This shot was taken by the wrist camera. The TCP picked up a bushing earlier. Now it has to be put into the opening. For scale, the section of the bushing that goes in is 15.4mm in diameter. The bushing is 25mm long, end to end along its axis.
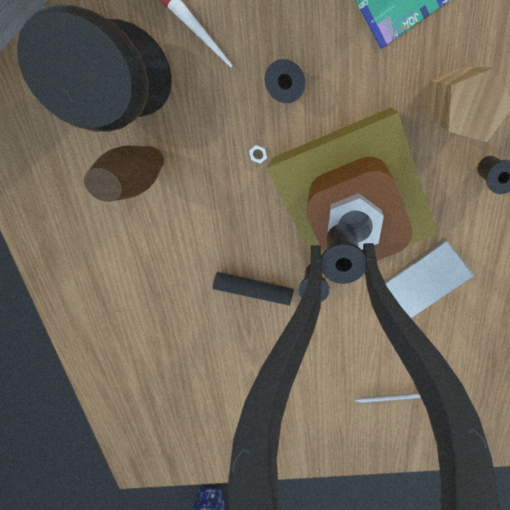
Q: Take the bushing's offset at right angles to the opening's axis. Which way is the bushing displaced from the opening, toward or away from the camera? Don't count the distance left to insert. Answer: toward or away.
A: away
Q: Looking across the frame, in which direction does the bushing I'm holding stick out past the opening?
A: To the left.
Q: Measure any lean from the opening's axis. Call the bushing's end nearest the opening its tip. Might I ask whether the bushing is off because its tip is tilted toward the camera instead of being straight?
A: Yes
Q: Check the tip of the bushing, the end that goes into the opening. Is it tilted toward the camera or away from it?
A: Toward the camera
